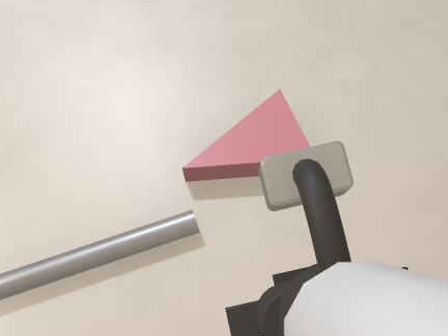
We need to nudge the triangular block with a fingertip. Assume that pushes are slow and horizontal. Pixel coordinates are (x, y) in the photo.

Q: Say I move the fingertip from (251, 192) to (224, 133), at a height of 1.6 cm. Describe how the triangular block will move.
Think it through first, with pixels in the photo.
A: In the photo, it goes mostly up.
The center of mass is at (260, 144).
The push's line passes left of the center of mass.
Pushing up, left of the center of mass, turns it clockwise.
Answer: It slides, and turns clockwise by about 45° (seen from above).
